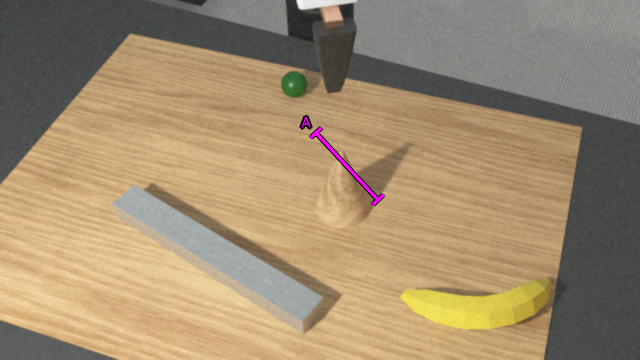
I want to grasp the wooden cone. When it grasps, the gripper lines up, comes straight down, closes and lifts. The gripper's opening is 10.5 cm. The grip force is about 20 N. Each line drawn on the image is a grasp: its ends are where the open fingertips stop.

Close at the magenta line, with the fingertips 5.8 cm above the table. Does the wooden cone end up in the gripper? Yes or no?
Yes
